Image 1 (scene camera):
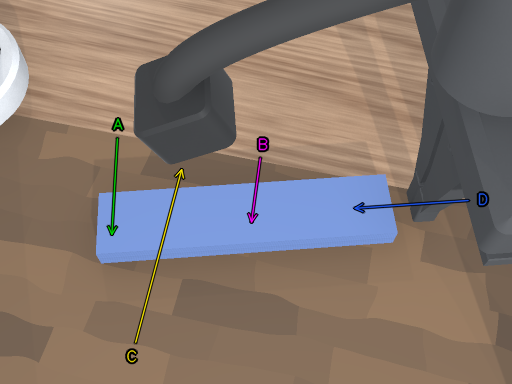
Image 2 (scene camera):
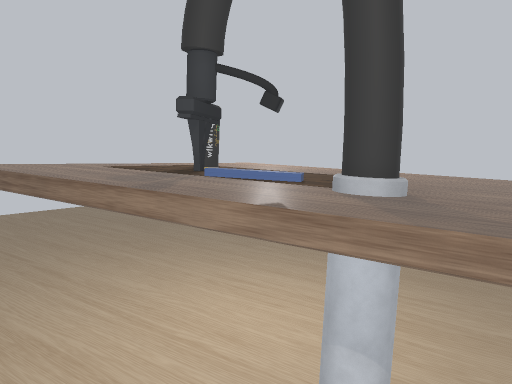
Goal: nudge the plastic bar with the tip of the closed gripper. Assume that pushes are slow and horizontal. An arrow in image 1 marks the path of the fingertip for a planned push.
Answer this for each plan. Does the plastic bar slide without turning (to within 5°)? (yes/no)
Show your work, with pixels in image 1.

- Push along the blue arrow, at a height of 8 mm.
Center of mass: (246, 217)
Path: (468, 200) to (355, 208)
Looking along the push, its line passes 1 mm right of the center of mass.
That leaves almost no lever to turn it.
Answer: yes
